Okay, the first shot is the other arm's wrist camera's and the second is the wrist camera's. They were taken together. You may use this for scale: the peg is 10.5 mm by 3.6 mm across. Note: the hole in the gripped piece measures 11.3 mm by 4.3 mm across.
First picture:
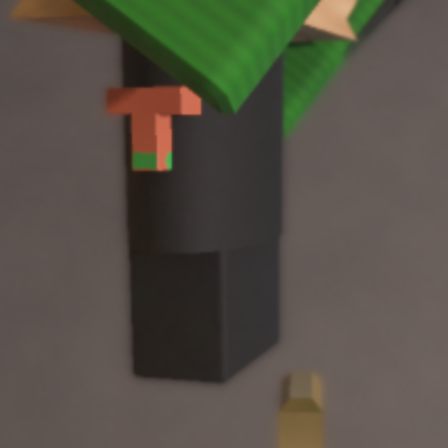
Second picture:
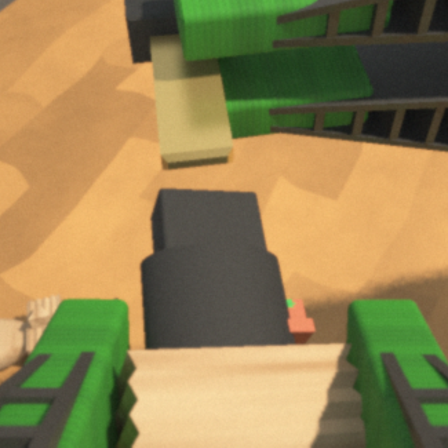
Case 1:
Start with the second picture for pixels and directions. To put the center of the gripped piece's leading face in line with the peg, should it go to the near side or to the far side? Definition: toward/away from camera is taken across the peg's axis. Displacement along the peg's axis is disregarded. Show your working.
The second picture: leading end at [203, 204], peg at [198, 163]
The first picture: leading end at [211, 360], peg at [301, 384]
Let g be the gap along the axis, d the offset away from the second picture's camera, and s the offset to the right in the second picture
s ≈ -0.1 mm
In the second picture it looks 6.3 mm out along the axis: 0.79 g + 0.62 d = 6.3
In the first picture it looks -7.5 mm across the axis (right is positive): -1.0 d + 0.04 s = -7.5
Solving: g = 2.1 mm, d = 7.5 mm
Final answer: near side

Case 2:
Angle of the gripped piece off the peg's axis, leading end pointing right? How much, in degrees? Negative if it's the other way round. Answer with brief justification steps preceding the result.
Leading end at [203, 204]
30 mm back along its center line: [229, 405]
If it were straight, that would be at [229, 405]
The difference has a component of 0.0 px right
At about 8.19 px/mm, that's 0.0 / 8.19 = 0.0 mm
Its back end leans asin(0.0 / 30) = 0° that way
Final answer: 0

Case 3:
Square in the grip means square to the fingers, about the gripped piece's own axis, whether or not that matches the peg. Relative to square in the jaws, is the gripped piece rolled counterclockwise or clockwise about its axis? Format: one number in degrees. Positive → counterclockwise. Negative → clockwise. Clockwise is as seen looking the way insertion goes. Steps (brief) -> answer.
Across its leading end, its midline runs from [154, 202] to [249, 206]
Square in the fingers, that would run from [153, 210] to [251, 198]
So it's rolled about 15° clockwise
Final answer: -15

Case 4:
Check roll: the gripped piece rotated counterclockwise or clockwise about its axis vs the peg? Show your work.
Across its leading end, its midline runs from [154, 202] to [249, 206]
Matched to the peg, that would run from [153, 210] to [251, 198]
So it's rolled about 15° clockwise
Final answer: clockwise
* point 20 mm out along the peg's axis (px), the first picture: [301, 143]
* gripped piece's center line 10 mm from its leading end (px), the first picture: [209, 241]
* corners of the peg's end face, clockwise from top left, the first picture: [291, 371], [311, 371], [312, 398], [289, 398]
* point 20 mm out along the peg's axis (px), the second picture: [214, 287]
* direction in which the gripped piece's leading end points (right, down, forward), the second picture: [-0.16, -0.75, 0.64]
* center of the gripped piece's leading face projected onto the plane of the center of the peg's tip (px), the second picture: [201, 192]
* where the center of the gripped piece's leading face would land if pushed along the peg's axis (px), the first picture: [211, 384]
